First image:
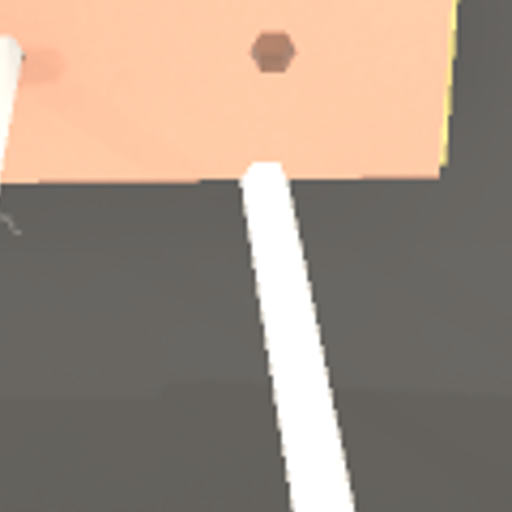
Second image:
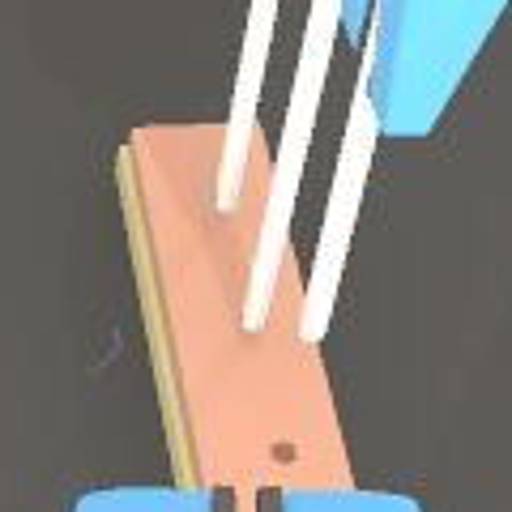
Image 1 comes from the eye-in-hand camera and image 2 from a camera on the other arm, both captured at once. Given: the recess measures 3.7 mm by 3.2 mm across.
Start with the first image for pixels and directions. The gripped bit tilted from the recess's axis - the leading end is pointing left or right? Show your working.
Leading end at (264, 179)
30 mm back along its center line: (312, 446)
If it were straight, that would be at (285, 429)
The difference has a component of 25.4 px right
At about 18.89 px/mm, that's 25.4 / 18.89 = 1.3 mm
Its back end leans asin(1.3 / 30) = 2° that way, so its leading end points left
Answer: left
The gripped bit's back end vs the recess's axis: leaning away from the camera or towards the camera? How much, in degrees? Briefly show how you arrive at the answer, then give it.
If it were straight, the gripped bit would be seen about 26° from end-on
It's seen about 28° from end-on
Its back end leans 28 - 26 = 2° away from the camera, so its leading end points towards the camera
Answer: away, 2 degrees
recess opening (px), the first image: (273, 51)
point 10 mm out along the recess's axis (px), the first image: (278, 105)
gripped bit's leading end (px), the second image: (311, 332)
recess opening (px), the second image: (283, 452)
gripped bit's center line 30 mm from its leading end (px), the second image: (354, 160)
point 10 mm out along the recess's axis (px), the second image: (297, 404)
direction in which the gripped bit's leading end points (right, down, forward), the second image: [-0.03, 0.56, 0.83]
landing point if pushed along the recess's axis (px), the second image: (281, 442)
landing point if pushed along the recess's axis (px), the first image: (253, 52)
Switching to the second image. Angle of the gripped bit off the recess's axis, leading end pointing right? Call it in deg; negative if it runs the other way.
1
